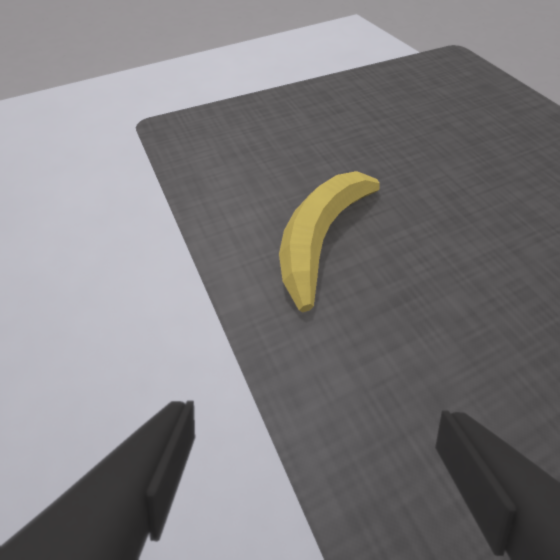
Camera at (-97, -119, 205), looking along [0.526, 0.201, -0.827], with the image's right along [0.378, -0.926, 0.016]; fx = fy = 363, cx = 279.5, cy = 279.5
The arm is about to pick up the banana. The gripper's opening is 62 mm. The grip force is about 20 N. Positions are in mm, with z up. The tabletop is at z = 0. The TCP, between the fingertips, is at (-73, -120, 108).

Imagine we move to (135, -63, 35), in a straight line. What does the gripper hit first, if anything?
Nothing

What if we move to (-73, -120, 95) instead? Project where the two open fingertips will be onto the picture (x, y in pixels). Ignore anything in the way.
(202, 429) and (421, 438)

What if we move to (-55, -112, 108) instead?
(201, 346) and (417, 354)
